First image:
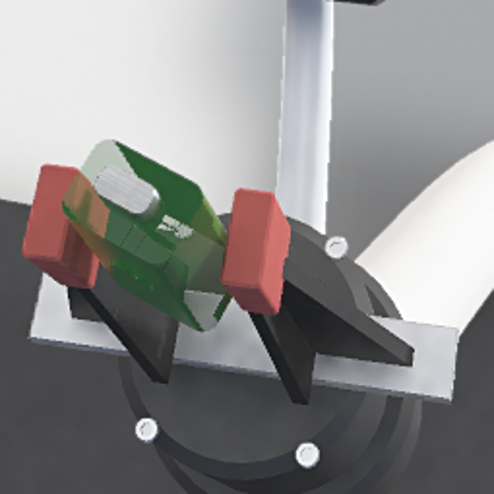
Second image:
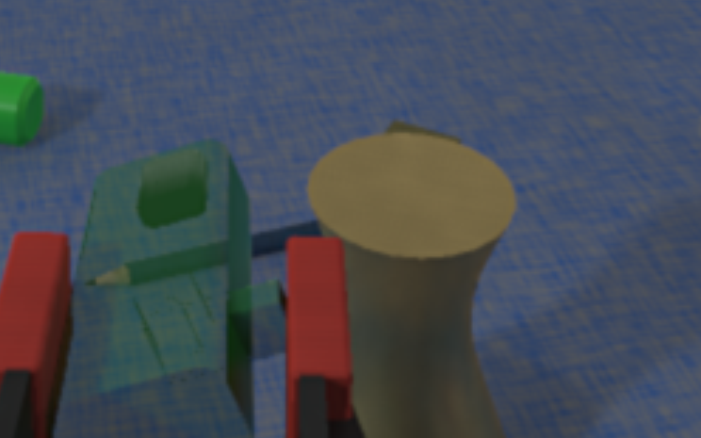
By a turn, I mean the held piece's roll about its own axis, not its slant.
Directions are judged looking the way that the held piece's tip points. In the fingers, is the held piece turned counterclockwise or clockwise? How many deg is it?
Counterclockwise, 20°
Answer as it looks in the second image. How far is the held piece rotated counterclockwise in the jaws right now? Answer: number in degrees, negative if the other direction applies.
+20
